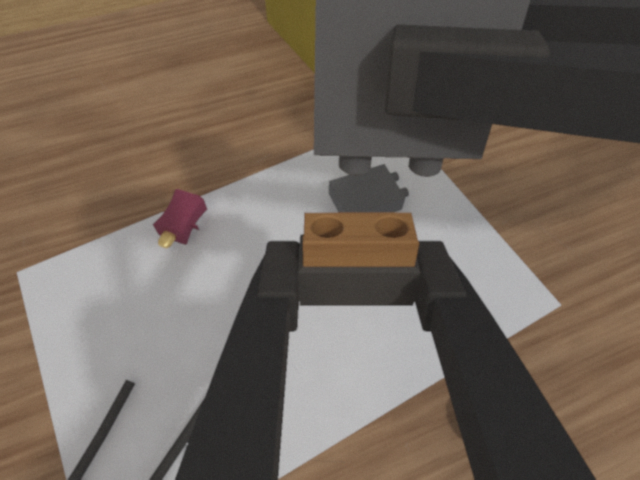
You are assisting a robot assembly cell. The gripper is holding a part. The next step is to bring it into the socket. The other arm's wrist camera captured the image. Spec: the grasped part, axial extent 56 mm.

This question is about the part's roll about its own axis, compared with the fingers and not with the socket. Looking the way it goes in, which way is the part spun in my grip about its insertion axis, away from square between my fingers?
Counterclockwise

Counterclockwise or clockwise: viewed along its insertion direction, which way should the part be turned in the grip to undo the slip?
It should be turned clockwise in the grip.

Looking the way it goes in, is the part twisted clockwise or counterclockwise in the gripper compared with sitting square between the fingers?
It's twisted counterclockwise in the gripper.

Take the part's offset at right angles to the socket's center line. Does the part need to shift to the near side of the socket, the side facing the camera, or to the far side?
near

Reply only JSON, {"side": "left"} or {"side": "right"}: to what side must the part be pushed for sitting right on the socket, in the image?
{"side": "left"}

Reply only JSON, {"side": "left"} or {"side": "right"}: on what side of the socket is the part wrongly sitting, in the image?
{"side": "right"}
